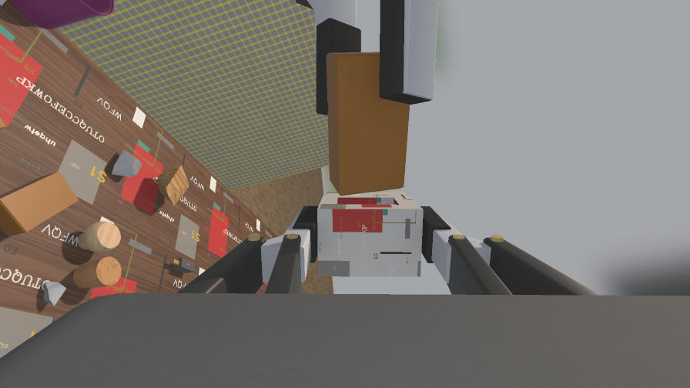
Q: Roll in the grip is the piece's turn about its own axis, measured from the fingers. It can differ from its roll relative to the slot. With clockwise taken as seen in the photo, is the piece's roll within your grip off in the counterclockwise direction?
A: No
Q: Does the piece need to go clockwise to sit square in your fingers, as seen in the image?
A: No
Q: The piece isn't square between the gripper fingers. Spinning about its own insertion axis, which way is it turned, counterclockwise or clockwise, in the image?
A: clockwise
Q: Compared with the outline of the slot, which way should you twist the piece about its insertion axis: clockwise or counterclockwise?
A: Twist it clockwise.
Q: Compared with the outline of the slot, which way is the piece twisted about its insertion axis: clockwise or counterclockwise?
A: It's twisted counterclockwise.
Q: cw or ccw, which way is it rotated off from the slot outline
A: ccw
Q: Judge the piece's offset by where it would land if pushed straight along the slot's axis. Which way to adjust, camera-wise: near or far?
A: Far.
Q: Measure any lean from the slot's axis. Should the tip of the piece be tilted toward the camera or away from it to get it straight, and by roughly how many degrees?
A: Toward the camera, 15.0°
